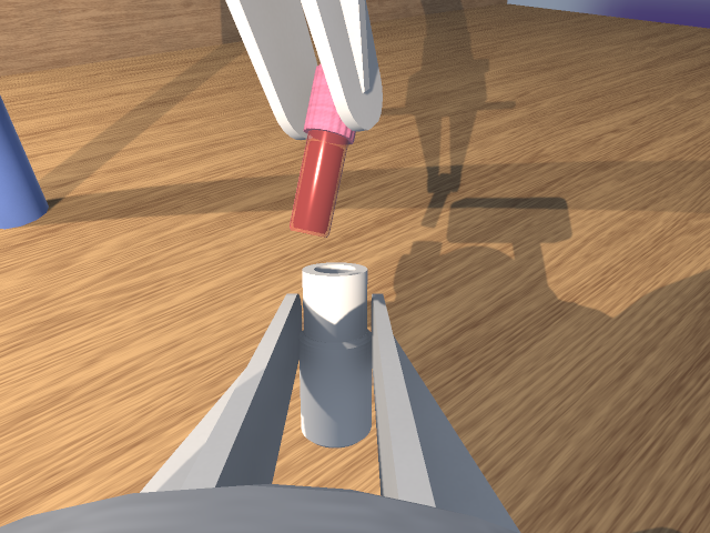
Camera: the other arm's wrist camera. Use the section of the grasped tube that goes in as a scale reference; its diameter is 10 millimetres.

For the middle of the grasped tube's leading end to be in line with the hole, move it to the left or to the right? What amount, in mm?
7 mm right
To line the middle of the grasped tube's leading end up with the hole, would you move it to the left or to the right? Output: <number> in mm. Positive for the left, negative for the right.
-7
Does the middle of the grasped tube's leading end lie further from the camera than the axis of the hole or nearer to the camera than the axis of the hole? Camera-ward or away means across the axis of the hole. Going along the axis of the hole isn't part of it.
Nearer
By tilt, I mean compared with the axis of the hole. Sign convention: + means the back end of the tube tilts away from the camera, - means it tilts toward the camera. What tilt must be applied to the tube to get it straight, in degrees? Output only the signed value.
-7
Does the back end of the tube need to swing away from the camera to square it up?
No
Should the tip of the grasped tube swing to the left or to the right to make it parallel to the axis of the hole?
Right
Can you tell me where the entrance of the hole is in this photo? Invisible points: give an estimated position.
(334, 268)
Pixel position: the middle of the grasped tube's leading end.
(308, 234)
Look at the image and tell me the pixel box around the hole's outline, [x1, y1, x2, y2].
[314, 264, 355, 273]
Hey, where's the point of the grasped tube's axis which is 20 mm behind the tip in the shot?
(325, 153)
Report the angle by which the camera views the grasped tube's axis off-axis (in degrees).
90
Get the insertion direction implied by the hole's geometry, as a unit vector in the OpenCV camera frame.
[0.00, 0.98, 0.20]
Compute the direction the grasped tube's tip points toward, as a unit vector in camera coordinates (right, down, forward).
[-0.21, 0.98, 0.06]
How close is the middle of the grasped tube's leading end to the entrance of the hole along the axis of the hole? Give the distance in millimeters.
11 mm
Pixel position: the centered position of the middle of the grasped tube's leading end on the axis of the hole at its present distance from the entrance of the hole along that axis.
(334, 228)
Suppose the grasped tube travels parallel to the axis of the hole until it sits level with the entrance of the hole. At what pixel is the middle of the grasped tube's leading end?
(309, 278)
